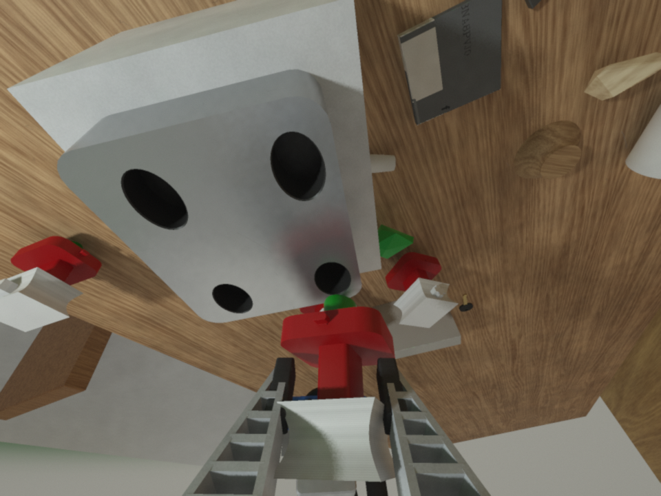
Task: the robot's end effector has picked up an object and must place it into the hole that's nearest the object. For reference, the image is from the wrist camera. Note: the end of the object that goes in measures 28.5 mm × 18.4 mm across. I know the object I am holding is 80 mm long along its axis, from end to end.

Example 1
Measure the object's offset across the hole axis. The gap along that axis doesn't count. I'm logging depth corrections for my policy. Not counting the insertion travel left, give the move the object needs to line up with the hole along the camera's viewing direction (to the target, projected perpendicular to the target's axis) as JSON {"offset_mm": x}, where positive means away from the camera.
{"offset_mm": -16.4}
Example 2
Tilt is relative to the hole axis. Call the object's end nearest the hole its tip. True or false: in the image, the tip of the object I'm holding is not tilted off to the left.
True
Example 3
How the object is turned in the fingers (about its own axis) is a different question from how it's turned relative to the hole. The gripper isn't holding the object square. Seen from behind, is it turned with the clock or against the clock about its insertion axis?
It's turned against the clock.
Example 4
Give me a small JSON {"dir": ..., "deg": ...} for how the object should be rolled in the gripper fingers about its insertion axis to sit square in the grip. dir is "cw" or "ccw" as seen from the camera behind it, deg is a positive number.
{"dir": "cw", "deg": 18}
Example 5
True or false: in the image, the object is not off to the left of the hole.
True
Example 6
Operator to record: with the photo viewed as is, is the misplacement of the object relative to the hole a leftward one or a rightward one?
Rightward
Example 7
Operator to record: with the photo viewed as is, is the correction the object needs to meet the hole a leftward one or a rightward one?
Leftward
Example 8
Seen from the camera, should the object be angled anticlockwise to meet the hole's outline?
No
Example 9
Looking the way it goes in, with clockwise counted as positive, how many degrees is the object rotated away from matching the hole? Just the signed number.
-8
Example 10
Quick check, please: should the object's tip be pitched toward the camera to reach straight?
No
